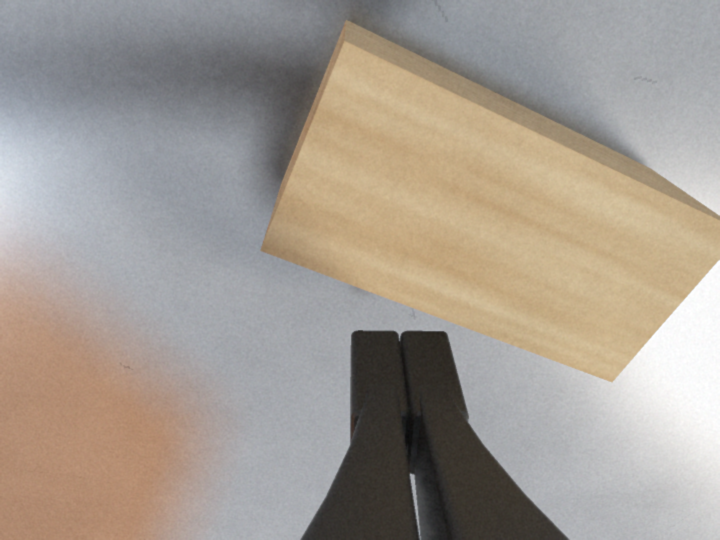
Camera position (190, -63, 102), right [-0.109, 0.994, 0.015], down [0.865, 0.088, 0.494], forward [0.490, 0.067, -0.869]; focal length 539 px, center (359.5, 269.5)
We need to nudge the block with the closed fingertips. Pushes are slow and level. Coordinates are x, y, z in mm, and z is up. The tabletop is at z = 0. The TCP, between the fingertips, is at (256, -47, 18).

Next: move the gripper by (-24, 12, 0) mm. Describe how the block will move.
It slides, and turns counterclockwise by about 25° (seen from above).
